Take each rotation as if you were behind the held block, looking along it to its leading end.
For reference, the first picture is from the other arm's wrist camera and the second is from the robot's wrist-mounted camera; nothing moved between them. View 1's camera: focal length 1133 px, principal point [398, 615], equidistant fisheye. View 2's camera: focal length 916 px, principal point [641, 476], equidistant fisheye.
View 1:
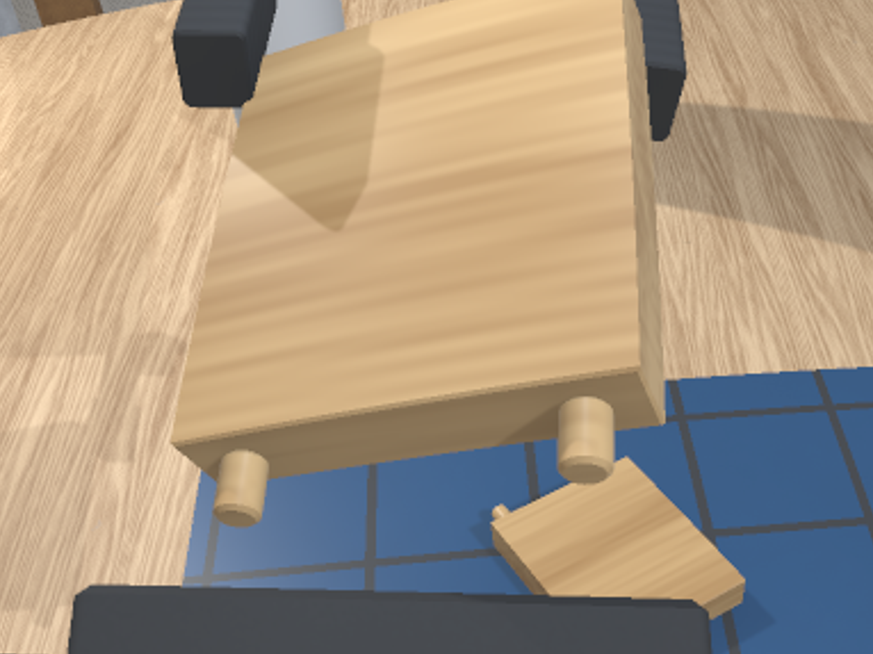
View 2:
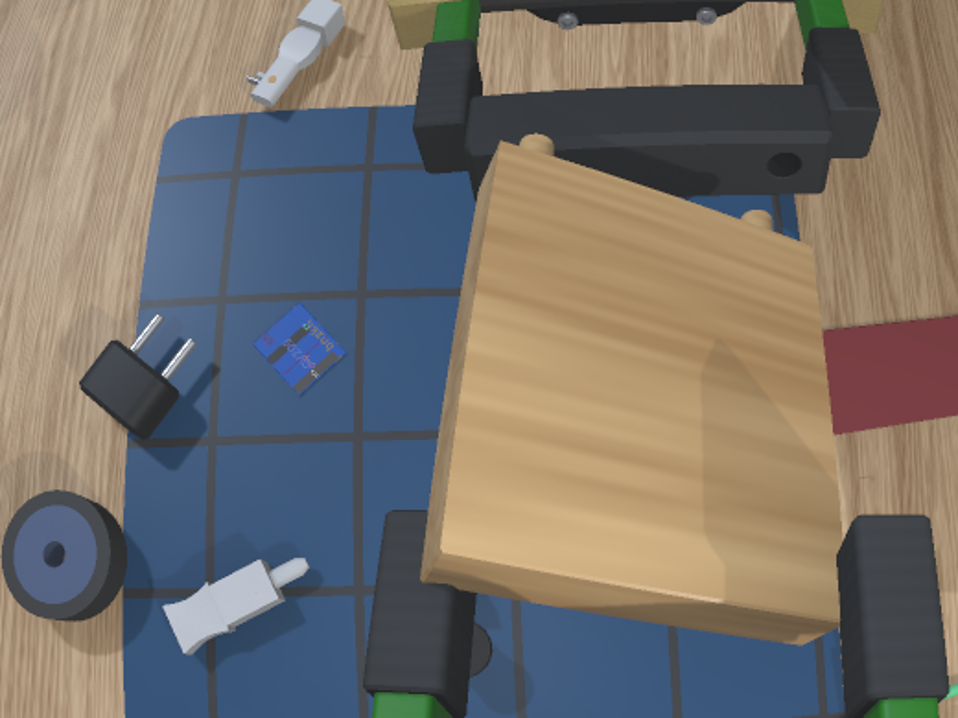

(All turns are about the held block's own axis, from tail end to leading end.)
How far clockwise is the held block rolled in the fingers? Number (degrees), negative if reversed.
25
